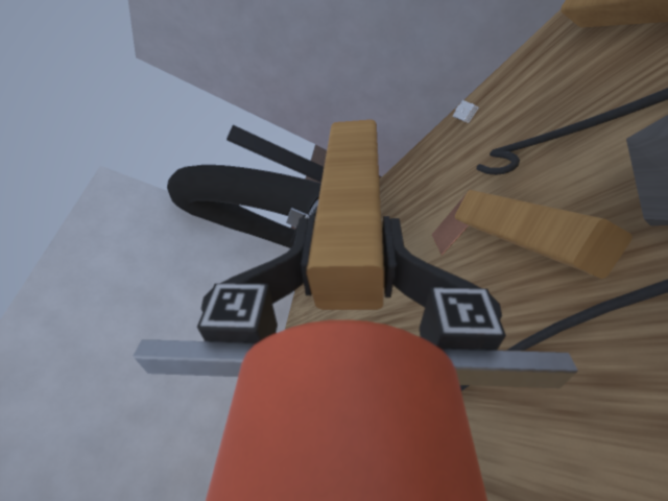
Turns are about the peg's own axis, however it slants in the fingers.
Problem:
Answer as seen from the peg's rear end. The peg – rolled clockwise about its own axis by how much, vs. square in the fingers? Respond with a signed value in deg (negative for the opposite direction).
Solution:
-5
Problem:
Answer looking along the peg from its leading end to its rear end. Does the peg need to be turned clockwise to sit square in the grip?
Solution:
No
